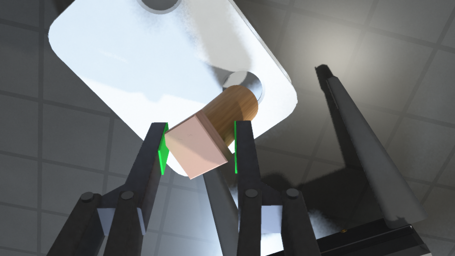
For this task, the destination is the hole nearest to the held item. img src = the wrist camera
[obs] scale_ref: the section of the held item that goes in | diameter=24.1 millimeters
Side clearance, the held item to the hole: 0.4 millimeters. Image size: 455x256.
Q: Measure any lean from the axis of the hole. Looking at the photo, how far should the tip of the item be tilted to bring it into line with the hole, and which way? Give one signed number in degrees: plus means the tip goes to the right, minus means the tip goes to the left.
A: -24.9°
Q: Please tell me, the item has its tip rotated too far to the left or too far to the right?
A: Too far to the right.
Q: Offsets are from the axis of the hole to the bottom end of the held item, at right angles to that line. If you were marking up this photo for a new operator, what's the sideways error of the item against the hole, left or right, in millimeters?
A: Left, 1.6 mm
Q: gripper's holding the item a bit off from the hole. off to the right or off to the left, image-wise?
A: to the left
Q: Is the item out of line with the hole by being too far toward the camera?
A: No
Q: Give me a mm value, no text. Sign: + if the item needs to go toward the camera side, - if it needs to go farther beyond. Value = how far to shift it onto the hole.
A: 3.8
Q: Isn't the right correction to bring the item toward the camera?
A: Yes
